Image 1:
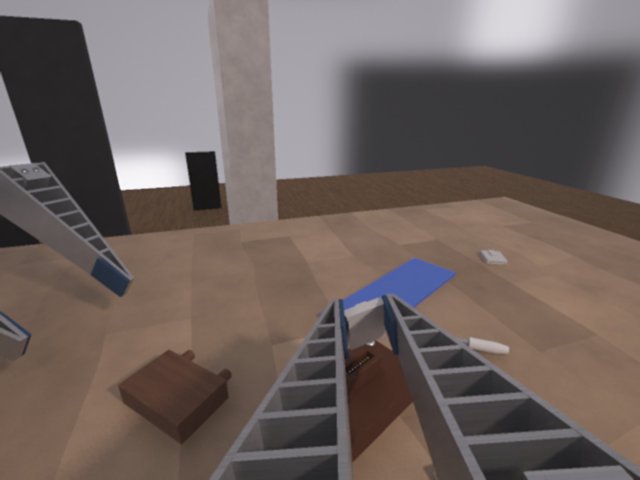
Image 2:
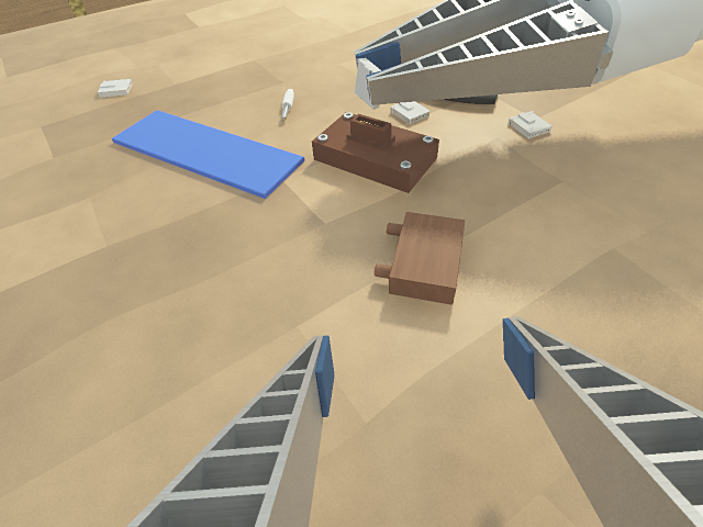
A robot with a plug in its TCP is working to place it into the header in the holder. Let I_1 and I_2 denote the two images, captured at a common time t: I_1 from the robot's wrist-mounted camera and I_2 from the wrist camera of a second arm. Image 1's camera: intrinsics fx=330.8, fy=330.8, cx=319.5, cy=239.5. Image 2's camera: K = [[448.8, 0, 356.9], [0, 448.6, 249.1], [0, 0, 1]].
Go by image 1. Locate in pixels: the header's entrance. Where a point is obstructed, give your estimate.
[359, 362]

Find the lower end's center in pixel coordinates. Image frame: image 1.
[366, 340]

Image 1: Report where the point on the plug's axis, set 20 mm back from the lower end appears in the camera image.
[364, 310]

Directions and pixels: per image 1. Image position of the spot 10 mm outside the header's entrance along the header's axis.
[360, 347]

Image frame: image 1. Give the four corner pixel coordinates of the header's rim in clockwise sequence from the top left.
[342, 369], [367, 350], [375, 355], [350, 374]

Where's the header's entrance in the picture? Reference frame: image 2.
[370, 121]

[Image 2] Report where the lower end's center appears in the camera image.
[366, 100]

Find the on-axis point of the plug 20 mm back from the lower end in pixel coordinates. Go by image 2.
[371, 70]

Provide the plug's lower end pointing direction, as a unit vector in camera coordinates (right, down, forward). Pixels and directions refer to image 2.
[-0.12, 0.61, 0.78]

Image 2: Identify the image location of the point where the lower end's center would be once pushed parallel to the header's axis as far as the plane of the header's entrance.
[366, 119]

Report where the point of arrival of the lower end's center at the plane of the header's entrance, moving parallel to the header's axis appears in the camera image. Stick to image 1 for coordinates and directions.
[364, 360]

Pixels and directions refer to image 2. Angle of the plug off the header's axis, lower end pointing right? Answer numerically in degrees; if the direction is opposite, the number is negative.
-9

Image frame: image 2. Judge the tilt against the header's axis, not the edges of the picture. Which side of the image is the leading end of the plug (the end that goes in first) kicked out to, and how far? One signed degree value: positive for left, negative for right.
9°

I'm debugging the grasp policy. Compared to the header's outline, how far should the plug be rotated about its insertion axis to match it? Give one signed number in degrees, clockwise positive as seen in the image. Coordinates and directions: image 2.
-21°

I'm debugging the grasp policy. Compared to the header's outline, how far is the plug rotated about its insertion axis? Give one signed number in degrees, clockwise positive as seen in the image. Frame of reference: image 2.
21°

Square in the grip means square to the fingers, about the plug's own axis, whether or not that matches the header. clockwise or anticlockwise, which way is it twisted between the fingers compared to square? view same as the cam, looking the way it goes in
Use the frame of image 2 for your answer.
anticlockwise

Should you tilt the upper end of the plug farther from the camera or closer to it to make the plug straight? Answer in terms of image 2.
farther

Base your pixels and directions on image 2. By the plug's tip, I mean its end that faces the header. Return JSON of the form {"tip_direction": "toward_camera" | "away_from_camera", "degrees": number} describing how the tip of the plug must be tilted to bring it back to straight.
{"tip_direction": "toward_camera", "degrees": 5}

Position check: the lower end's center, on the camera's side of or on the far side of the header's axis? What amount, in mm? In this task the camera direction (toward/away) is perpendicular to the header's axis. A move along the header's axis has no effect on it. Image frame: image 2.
Far side, 2 mm

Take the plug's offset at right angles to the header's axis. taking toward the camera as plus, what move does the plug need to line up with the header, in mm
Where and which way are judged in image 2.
+2 mm

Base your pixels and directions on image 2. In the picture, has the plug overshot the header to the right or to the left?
It has overshot to the left.

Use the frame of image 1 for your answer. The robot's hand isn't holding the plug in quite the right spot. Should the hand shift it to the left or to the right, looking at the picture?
It should shift it to the left.

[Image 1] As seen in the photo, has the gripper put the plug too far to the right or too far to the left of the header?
It has put it too far to the right.
